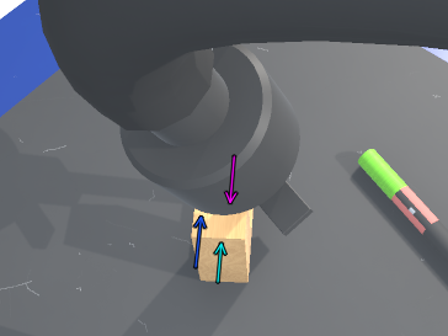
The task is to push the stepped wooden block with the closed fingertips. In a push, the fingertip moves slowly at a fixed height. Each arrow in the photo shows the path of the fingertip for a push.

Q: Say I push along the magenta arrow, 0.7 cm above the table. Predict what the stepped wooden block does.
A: It slides along with almost no turn.
